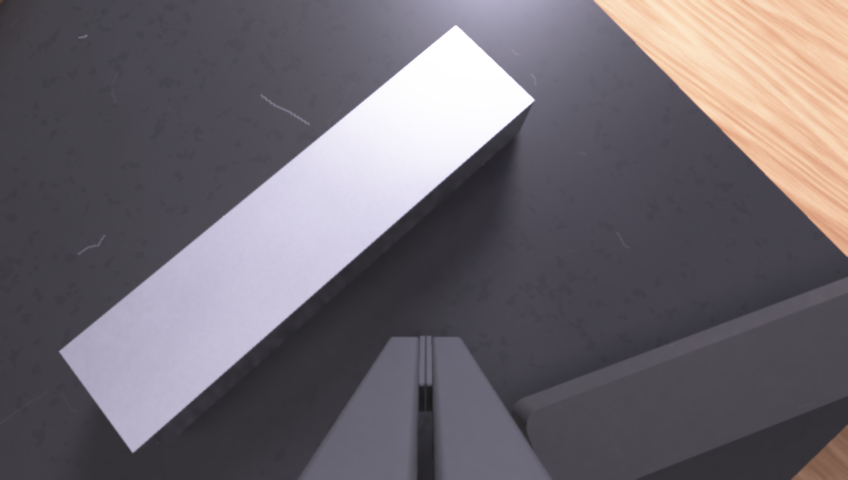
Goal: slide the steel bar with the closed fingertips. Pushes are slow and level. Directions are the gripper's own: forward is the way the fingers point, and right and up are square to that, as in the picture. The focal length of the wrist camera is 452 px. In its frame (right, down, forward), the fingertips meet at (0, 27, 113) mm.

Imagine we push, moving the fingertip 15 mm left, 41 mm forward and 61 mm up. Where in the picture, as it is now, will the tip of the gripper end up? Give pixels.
(374, 80)

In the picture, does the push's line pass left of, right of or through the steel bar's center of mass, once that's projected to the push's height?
Right of it

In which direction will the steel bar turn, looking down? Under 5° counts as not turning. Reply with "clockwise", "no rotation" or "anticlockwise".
anticlockwise
